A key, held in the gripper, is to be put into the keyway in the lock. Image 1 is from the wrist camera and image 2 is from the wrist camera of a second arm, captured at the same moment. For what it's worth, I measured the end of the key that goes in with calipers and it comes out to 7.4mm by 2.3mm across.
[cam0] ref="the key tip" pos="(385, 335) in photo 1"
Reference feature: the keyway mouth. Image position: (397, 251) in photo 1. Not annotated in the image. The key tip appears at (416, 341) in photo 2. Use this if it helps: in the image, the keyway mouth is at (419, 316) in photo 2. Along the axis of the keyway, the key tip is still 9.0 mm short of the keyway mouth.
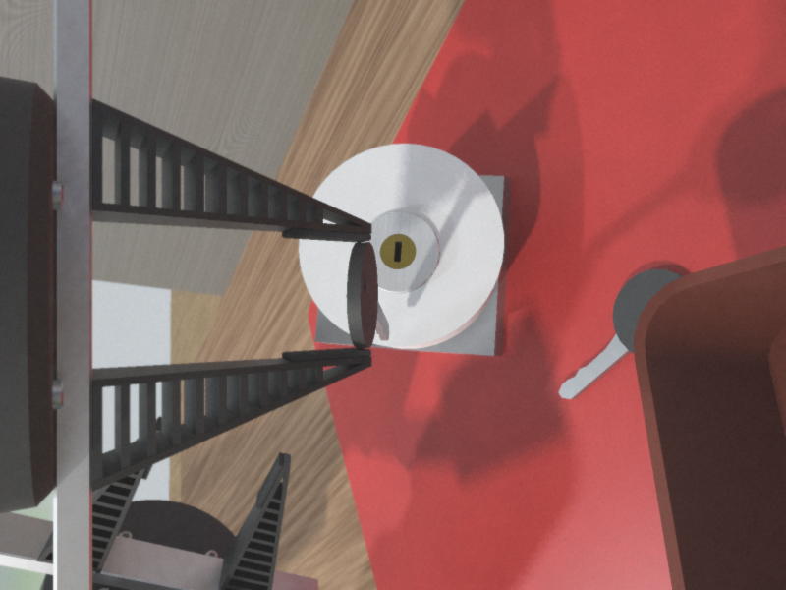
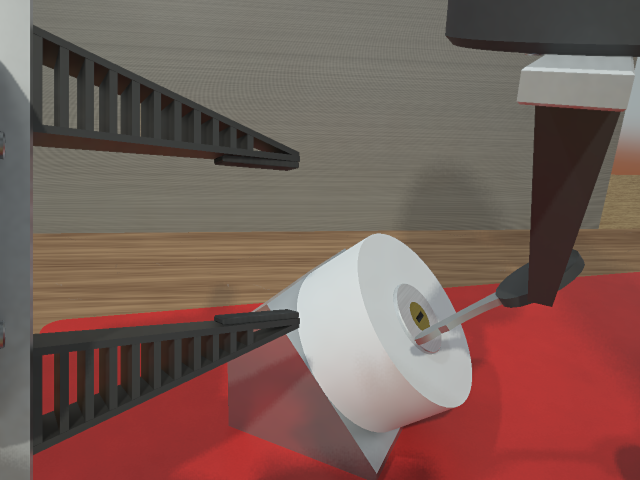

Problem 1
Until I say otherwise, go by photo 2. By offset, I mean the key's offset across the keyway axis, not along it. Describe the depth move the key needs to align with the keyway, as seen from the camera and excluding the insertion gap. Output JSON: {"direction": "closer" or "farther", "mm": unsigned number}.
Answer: {"direction": "farther", "mm": 30.4}
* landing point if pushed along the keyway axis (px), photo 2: (395, 350)
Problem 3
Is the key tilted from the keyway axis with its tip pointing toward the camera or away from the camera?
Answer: toward
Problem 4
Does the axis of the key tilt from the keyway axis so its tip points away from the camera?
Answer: no
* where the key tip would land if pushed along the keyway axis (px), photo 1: (389, 336)
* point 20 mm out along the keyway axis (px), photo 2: (462, 296)
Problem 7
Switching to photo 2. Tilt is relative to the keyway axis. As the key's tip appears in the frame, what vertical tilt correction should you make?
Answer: Tip tilted up
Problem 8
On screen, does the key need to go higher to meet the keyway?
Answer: Yes
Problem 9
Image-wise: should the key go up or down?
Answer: Up
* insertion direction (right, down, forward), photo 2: [-0.72, 0.48, 0.51]
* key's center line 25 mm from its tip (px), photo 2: (482, 307)
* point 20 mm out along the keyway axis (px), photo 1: (389, 239)
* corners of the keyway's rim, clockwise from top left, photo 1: (395, 241), (402, 241), (400, 262), (393, 261)
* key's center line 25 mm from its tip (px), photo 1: (375, 315)
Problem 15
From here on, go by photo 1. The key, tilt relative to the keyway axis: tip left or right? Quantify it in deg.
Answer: 1° left
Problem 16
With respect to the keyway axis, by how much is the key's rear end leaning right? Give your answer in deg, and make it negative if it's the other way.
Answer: 1
